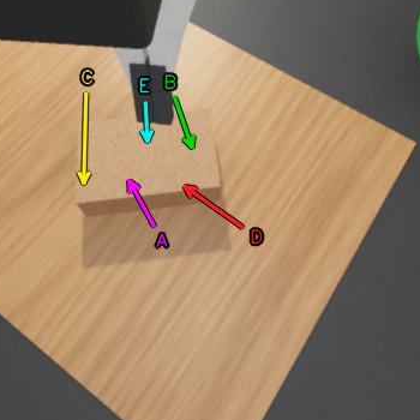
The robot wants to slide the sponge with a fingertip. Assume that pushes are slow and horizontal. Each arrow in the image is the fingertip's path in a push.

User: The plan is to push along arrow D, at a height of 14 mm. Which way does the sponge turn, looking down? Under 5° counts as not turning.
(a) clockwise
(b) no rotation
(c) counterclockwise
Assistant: c
